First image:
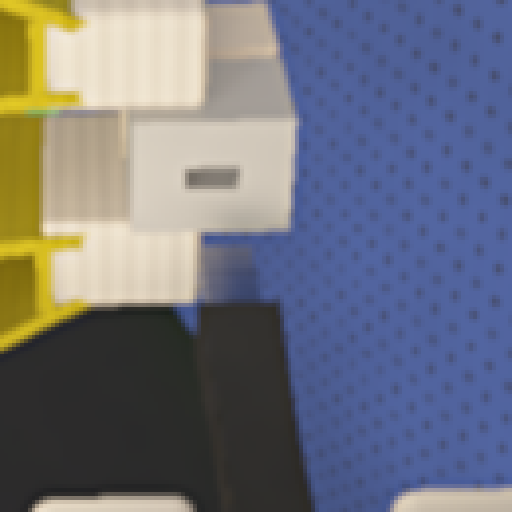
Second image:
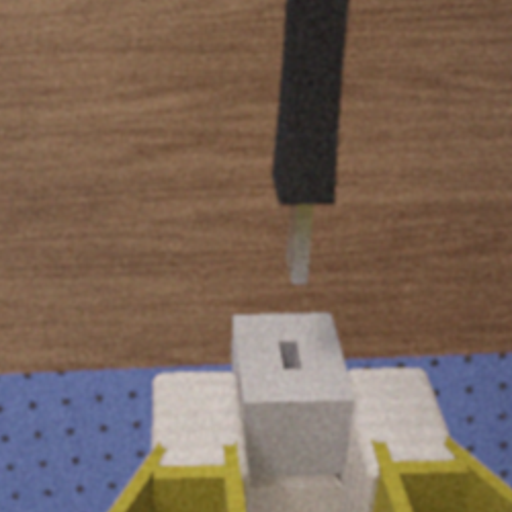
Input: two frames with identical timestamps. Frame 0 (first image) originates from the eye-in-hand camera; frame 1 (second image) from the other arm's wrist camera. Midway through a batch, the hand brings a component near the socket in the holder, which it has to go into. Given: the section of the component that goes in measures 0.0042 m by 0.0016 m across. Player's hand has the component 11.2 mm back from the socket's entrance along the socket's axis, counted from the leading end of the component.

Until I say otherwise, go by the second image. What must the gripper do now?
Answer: It's lined up and straight, so slide it straight in.
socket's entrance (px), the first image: (212, 178)
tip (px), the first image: (224, 253)
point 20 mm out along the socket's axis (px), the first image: (235, 320)
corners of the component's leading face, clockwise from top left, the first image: (199, 246), (251, 244), (250, 260), (198, 262)
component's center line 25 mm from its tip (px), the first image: (260, 467)
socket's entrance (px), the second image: (290, 354)
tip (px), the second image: (296, 272)
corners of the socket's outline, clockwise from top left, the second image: (277, 340), (296, 340), (302, 369), (283, 370)
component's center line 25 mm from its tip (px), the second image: (313, 41)
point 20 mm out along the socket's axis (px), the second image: (301, 199)
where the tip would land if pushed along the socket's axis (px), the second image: (290, 354)
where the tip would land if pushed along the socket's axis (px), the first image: (212, 178)
